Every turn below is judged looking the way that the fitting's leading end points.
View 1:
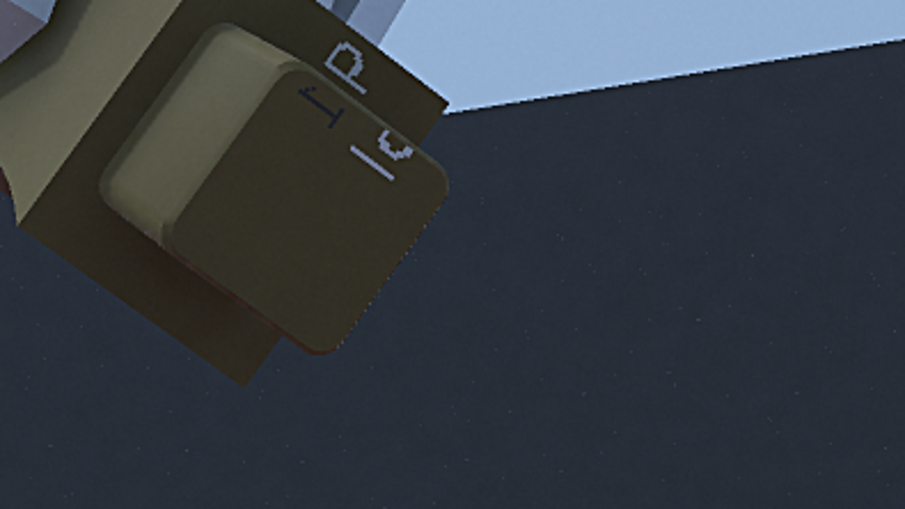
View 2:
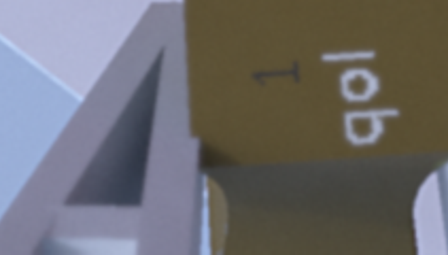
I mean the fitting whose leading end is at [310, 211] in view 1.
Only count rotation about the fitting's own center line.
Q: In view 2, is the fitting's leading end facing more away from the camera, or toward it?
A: Away
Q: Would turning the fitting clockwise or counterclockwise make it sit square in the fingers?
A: Clockwise
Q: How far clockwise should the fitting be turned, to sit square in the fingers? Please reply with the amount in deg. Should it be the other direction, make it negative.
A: 4.9
